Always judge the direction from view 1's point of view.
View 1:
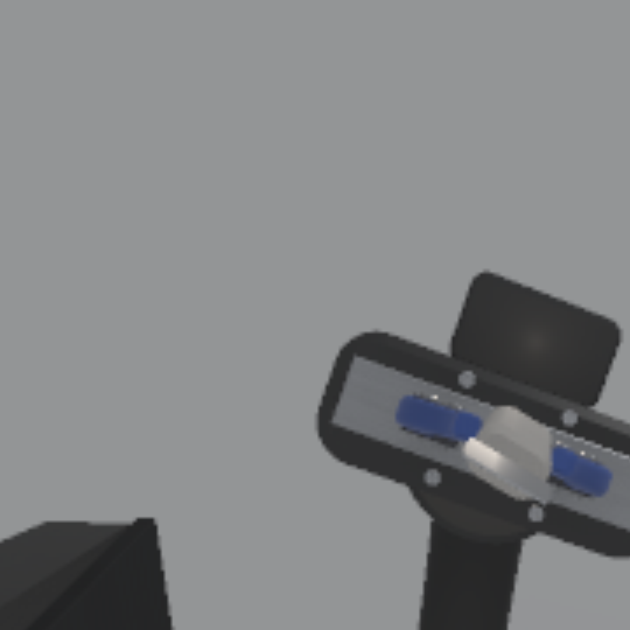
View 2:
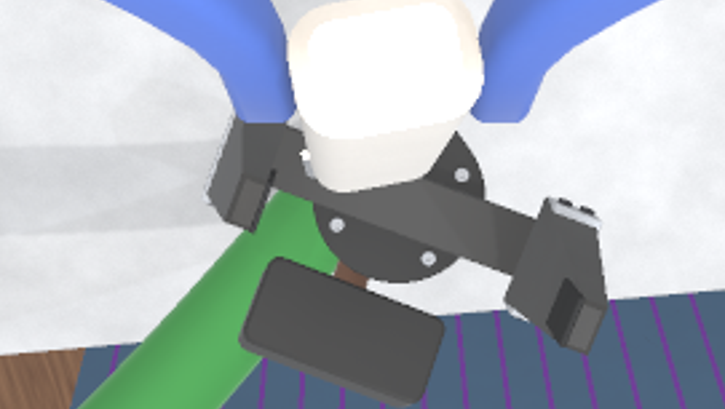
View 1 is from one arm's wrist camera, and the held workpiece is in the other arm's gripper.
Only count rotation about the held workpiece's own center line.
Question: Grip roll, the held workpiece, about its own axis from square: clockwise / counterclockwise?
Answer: clockwise
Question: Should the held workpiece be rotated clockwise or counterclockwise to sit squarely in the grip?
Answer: counterclockwise
